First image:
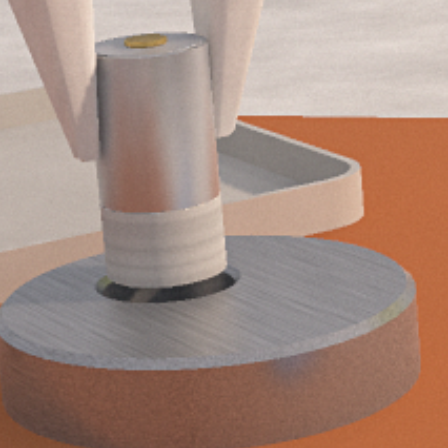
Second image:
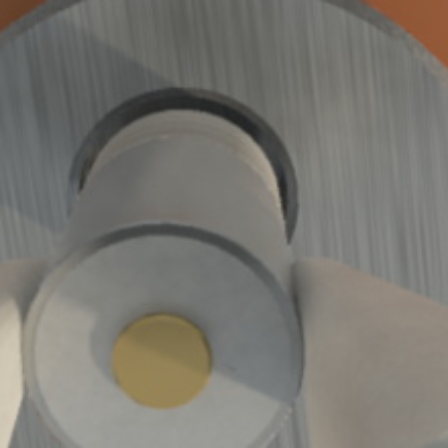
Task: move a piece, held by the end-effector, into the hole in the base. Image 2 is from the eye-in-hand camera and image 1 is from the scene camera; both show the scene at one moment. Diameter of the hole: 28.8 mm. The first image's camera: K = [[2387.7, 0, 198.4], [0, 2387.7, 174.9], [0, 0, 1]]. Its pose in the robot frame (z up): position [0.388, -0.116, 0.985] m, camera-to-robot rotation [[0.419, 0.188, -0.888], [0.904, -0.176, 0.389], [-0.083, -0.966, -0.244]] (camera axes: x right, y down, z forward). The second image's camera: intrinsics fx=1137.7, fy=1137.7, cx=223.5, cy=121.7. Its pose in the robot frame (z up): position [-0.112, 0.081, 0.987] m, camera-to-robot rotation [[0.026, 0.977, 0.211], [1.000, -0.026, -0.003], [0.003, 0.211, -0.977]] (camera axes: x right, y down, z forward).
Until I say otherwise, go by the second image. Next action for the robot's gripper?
It's lined up and straight, so guide it straight in.
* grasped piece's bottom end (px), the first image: [166, 270]
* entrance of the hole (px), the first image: [168, 280]
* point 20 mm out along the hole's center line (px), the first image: [160, 191]
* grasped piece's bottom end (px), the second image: [182, 203]
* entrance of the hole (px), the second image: [182, 201]
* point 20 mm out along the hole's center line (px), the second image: [177, 248]
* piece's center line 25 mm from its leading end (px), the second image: [174, 266]
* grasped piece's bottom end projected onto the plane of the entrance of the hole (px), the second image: [182, 199]
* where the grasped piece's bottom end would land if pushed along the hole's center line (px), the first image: [167, 280]
